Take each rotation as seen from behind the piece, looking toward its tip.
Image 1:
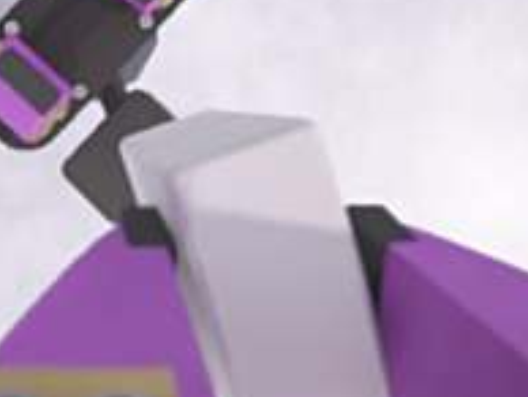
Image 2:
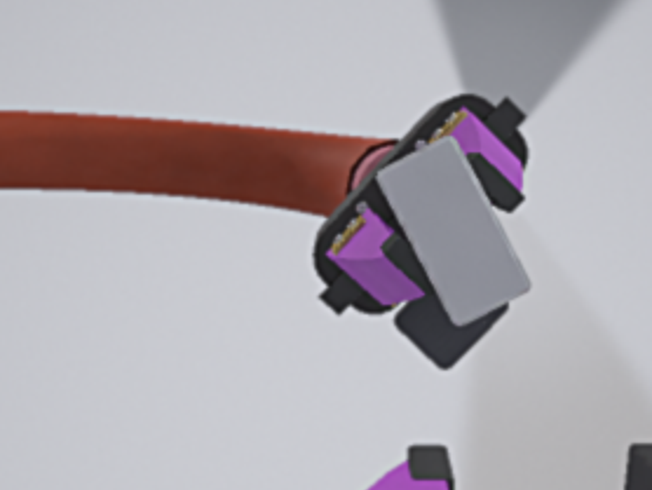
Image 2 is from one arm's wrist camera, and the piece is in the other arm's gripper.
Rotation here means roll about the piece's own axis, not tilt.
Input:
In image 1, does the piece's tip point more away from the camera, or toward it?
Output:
away

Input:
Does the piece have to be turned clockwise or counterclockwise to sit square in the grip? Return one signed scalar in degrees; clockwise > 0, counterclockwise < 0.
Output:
19
